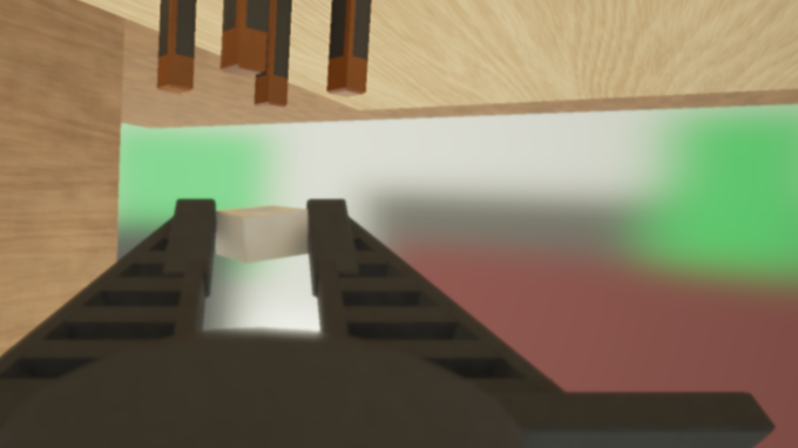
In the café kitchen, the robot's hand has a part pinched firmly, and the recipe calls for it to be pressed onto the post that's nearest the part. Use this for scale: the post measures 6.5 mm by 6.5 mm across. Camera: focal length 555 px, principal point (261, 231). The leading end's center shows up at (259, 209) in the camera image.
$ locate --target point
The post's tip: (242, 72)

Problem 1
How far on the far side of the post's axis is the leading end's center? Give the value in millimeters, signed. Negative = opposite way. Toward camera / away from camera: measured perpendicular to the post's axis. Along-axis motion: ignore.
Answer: 3.0
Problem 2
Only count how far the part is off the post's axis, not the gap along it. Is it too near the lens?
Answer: No
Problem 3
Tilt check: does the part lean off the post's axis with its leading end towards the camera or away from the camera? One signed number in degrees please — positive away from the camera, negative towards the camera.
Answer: -4.2
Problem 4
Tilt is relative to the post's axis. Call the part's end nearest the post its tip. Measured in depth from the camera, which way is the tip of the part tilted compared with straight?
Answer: Toward the camera
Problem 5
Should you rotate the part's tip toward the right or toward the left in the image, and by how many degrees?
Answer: Toward the right, 5.7°
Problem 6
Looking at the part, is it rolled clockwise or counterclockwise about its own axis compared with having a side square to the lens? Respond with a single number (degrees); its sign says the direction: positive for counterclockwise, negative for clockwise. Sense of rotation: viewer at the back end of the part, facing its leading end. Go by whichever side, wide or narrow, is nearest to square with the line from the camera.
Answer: -27.9
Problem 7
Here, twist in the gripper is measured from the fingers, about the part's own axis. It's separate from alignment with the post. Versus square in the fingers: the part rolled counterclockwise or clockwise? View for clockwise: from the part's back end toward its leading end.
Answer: clockwise
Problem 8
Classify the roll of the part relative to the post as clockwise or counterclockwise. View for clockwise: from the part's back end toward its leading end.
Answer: counterclockwise
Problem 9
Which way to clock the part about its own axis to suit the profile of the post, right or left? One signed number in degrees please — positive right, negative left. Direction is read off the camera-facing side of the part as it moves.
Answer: 7.9
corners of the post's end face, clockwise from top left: (223, 72), (238, 68), (261, 72), (245, 76)
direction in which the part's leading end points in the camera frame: [-0.05, -0.99, -0.14]
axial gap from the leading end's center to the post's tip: 27.2 mm
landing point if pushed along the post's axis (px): (266, 77)
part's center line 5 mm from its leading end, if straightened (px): (258, 233)
